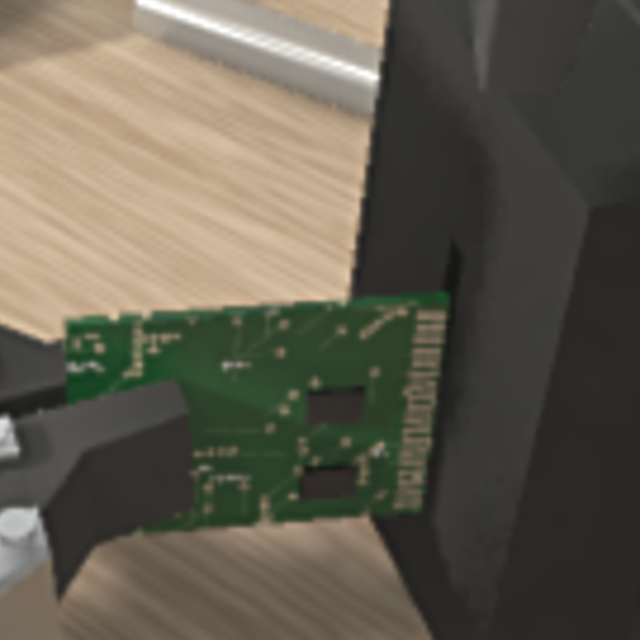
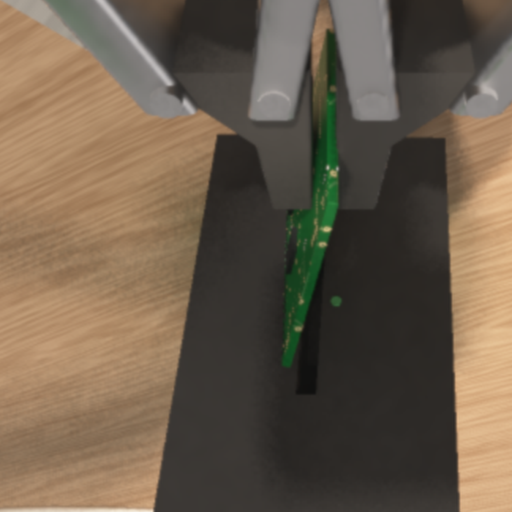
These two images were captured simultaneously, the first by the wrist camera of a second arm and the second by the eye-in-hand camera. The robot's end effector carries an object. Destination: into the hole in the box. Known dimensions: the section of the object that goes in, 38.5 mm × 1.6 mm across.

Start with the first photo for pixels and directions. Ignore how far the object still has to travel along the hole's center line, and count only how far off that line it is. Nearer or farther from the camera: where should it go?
farther

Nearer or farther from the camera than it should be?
nearer

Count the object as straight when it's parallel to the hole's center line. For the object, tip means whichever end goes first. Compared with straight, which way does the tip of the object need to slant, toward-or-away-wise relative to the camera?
Away from the camera

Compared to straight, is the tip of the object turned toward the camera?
Yes

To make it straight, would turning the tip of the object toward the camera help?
No

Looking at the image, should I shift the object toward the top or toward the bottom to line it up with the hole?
Shift it toward the top of the image.

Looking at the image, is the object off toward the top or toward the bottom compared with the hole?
It's off toward the bottom of the image.

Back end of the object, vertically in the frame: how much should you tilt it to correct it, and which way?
8°, down
